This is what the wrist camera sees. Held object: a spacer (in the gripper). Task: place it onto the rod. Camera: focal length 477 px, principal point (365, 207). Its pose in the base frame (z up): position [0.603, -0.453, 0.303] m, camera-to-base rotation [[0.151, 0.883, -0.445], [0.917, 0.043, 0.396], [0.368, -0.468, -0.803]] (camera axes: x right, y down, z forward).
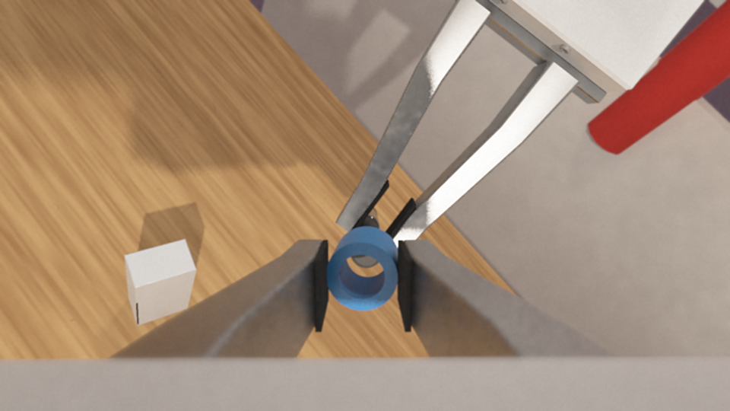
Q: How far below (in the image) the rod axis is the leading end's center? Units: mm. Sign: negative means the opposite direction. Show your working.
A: Leading end at (367, 257), rod at (366, 252)
Gap along the axis ≈ 31.5 mm
Pushed straight on, it lands at (366, 241)
Its miss has a component of 11.7 px up in the image
Scale that way ≈ 2.29 px/mm
Offset = 11.7 / 2.29 = 5.1 mm
Final answer: -5.1
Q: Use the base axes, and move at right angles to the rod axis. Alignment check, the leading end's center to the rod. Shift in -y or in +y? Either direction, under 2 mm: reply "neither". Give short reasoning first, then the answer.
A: Move right ≈ -0.1 mm, along [0.15, 0.92, 0.37]
Move down in the image ≈ 5.1 mm, along [0.83, 0.09, -0.56]
y: -0.1 × 0.92 + 5.1 × 0.09 = 0.4 mm
Final answer: neither
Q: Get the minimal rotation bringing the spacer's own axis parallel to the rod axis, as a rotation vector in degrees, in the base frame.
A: [-6, -6, 1]
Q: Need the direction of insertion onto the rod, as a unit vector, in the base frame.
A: [-0.54, 0.38, -0.75]
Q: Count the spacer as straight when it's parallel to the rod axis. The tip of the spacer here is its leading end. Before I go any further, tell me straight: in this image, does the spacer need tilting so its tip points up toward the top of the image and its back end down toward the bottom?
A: No
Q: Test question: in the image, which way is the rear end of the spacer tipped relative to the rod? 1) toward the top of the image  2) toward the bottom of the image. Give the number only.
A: 2
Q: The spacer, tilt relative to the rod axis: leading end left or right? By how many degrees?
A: 6° right
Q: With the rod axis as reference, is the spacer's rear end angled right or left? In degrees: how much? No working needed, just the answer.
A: 6° left
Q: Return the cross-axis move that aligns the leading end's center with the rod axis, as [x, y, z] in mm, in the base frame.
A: [4.2, 0.4, -2.9]
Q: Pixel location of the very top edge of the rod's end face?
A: (366, 240)
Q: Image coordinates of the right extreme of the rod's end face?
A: (379, 252)
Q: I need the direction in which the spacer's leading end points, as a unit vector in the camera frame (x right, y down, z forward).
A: [0.10, -0.22, 0.97]
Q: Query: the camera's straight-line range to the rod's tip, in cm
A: 20.6 cm
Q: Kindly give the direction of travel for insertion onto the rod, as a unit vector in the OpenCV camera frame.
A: [0.00, -0.11, 0.99]
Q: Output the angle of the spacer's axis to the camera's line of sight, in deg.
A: 19
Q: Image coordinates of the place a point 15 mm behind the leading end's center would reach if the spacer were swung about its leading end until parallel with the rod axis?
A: (367, 267)
